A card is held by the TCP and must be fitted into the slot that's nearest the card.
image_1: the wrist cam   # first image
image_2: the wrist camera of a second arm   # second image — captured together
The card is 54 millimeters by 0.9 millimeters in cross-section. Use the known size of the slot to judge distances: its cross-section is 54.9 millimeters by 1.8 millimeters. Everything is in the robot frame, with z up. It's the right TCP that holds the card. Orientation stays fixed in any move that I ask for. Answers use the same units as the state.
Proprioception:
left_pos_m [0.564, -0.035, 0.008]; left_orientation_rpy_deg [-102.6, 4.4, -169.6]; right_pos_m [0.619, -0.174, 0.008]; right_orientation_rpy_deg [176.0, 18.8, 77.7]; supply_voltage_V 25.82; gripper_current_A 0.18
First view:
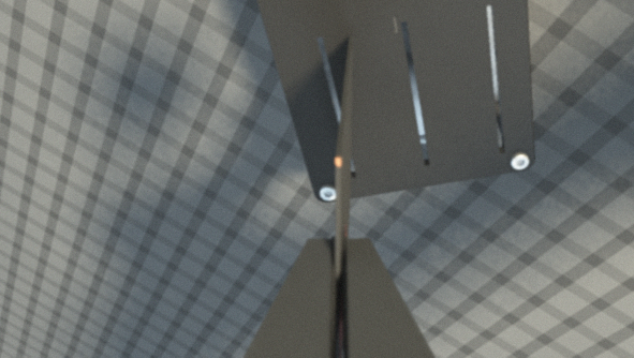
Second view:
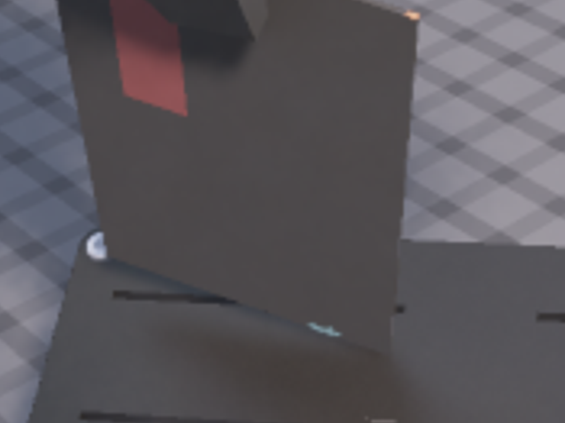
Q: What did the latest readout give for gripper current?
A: 0.18 A
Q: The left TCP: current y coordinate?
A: -0.035 m
